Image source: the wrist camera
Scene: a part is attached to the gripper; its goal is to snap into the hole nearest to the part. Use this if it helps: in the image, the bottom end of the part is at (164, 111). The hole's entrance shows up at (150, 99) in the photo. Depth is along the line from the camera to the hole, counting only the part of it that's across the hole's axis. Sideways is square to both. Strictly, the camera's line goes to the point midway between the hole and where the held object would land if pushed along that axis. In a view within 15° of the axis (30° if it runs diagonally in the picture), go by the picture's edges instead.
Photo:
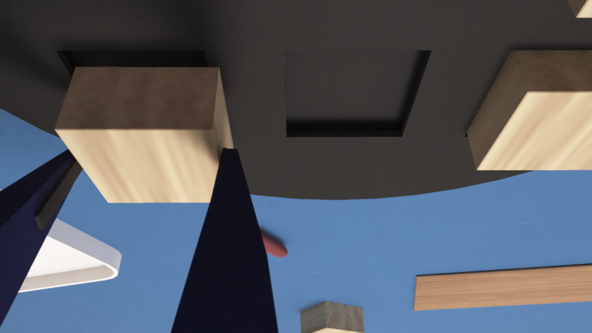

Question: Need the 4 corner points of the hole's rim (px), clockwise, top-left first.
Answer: (55, 50), (203, 50), (223, 137), (107, 137)
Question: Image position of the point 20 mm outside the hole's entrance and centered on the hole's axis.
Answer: (139, 148)
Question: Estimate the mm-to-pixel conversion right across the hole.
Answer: 3.2
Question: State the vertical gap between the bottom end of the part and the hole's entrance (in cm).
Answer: 0.44 cm
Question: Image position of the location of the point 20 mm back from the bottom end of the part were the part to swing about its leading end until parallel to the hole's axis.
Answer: (154, 162)
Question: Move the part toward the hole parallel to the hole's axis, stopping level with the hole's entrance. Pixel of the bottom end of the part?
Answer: (166, 101)
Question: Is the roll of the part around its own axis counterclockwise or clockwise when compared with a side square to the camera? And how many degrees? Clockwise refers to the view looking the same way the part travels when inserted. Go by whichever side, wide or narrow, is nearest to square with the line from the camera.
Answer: Counterclockwise, 19°
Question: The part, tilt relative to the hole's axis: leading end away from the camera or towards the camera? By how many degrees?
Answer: 0°
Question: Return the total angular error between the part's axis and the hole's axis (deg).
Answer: 0°
